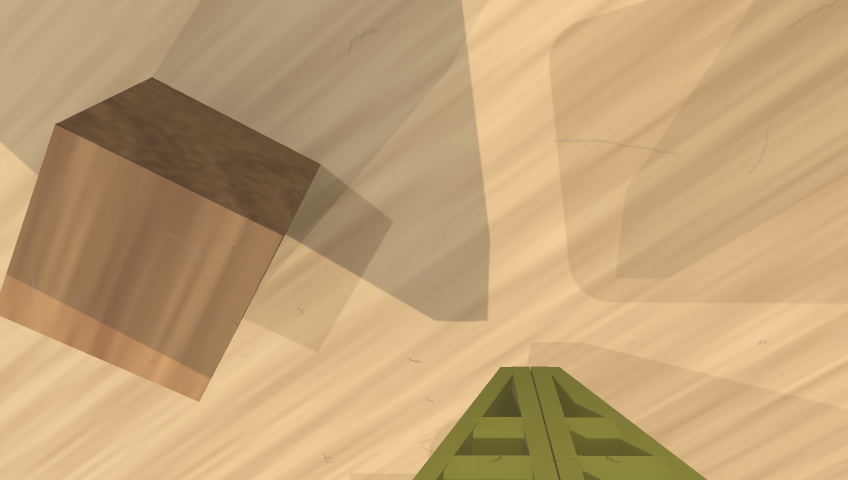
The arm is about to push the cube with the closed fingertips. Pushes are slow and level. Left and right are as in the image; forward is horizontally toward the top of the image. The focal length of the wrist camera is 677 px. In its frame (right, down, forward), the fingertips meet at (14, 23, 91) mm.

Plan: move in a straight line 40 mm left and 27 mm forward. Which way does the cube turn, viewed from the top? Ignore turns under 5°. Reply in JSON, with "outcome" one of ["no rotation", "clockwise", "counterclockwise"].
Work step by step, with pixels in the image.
The push goes from (527, 408) to (208, 217).
In the image, it goes mostly left.
The center of mass is at (174, 230). Projected to the push's height, it's at (168, 237).
The push's line passes above the center of mass.
Pushing left, above the center of mass, turns it counterclockwise.
Answer: {"outcome": "counterclockwise"}
